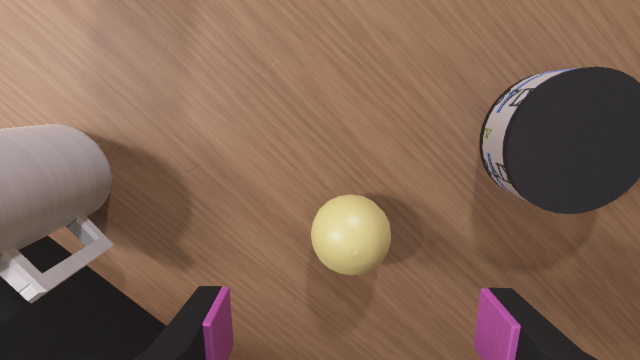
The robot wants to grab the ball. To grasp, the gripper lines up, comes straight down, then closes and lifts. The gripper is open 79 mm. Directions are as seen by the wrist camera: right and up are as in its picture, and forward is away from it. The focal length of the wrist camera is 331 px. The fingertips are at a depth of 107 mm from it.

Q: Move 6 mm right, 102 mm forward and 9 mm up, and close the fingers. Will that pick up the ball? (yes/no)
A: yes

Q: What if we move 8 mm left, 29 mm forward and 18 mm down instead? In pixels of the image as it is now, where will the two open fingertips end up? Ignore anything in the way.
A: (231, 329) and (422, 330)

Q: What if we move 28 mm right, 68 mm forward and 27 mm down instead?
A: (318, 313) and (468, 314)
